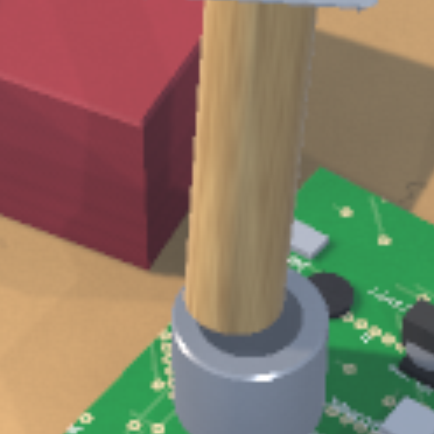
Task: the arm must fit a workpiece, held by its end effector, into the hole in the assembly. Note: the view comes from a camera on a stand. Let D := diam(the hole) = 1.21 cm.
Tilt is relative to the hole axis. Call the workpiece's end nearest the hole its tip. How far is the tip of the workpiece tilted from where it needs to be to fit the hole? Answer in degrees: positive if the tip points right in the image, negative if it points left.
-3°

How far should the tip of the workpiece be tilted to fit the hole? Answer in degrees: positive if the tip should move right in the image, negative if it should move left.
+3°

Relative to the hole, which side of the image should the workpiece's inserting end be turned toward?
Right

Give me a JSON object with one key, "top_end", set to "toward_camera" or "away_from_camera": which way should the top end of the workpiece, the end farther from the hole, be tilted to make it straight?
{"top_end": "toward_camera"}

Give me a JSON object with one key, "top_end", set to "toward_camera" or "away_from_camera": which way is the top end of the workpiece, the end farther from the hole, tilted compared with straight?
{"top_end": "away_from_camera"}

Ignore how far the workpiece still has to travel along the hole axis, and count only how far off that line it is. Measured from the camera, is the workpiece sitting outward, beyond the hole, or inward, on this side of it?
Outward

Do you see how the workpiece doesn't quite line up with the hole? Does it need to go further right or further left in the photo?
It needs to go further right.

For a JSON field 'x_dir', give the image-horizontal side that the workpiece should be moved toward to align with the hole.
right
